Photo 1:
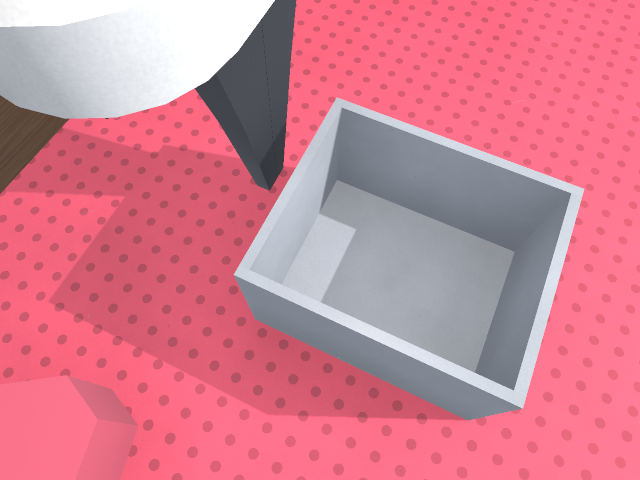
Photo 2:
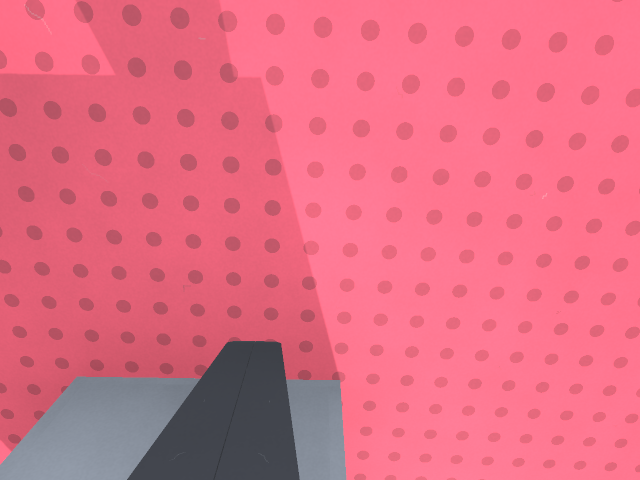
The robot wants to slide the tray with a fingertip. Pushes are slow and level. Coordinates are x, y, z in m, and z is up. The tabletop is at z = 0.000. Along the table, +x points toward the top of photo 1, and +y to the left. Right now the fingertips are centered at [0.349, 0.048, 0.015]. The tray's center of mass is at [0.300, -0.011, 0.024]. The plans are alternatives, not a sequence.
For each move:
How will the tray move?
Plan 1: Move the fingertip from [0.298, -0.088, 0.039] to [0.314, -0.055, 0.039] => It slides, and turns counterclockwise by about 5° (seen from above).
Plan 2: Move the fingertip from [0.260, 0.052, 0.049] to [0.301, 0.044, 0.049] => It slides, and turns clockwise by about 20° (seen from above).
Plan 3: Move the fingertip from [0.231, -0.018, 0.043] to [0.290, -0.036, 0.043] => It slides, and turns counterclockwise by about 30° (seen from above).
